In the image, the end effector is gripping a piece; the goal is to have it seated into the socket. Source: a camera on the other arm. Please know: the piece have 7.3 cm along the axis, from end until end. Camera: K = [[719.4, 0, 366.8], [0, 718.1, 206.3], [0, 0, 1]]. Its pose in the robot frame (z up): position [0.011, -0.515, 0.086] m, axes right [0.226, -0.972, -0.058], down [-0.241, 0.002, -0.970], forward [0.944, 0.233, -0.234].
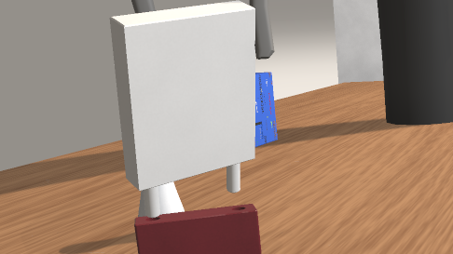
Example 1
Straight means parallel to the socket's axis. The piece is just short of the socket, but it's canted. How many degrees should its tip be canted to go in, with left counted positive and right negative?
-3°

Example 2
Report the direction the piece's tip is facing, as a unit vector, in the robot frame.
[0.26, 0.20, -0.94]

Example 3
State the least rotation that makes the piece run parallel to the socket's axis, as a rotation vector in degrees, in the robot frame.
[-12, 15, 0]

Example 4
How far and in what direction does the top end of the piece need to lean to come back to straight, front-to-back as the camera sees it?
19° away from the camera

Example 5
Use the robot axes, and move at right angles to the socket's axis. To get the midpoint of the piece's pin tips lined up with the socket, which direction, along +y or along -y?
+y

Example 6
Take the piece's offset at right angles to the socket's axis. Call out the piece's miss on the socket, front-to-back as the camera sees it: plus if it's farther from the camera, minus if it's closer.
-15.4 mm

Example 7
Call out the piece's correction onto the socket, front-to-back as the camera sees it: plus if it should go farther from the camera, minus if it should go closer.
+15.4 mm

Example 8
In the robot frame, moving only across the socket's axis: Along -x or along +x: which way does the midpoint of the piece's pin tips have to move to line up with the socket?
+x

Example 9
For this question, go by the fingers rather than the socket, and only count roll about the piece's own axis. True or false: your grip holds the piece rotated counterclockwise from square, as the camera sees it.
True

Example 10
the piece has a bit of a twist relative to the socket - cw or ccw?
ccw
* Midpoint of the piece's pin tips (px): (194, 202)
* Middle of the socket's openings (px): (196, 213)
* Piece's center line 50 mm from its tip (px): (188, 77)
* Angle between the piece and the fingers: 36°
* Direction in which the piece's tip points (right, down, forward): [-0.08, 0.85, 0.52]
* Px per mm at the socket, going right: 2.6
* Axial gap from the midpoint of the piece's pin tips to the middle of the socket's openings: 8.0 mm
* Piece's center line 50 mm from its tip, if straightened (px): (179, 68)
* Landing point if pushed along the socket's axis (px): (197, 222)
